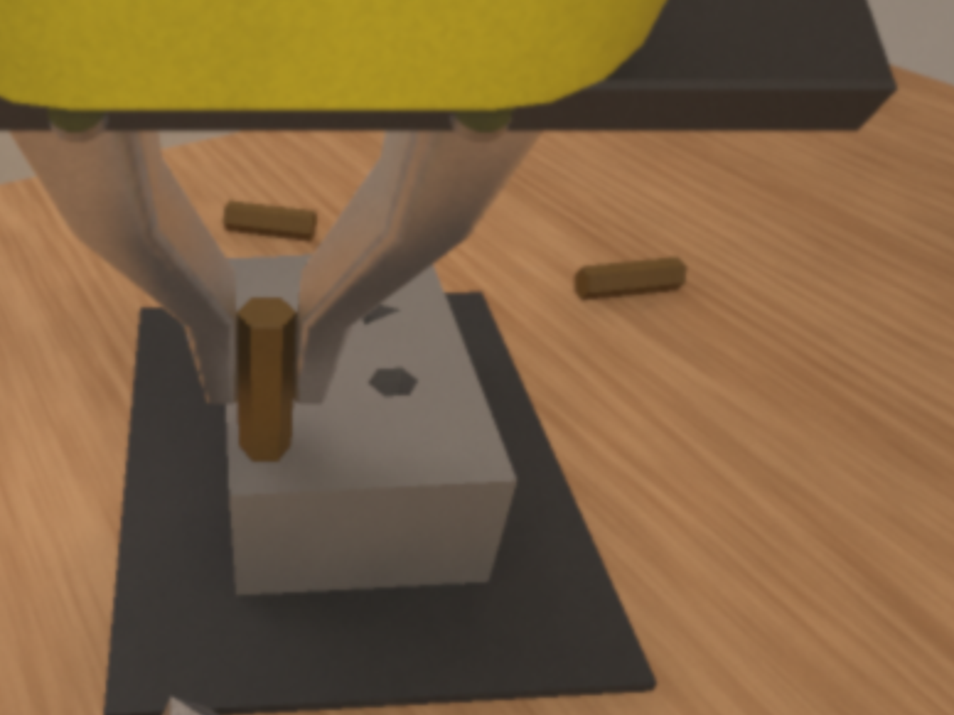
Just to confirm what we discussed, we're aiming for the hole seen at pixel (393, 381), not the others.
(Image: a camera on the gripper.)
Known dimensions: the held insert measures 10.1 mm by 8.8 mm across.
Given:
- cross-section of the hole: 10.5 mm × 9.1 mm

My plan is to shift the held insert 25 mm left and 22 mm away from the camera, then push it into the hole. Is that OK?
Not yet. That move goes the wrong way. Twist the held insert 3° counterclockwise, as seen from its rear end. Shift the held insert 25 mm right and 22 mm away from the camera. Then slide it straight in.
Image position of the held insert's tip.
(264, 446)
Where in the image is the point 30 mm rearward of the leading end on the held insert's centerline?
(266, 313)
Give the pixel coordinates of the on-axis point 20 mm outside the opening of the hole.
(403, 298)
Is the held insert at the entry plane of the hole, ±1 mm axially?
yes
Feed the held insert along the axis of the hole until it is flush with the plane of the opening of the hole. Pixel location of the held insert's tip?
(264, 447)
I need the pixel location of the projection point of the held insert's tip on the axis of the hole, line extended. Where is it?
(393, 380)
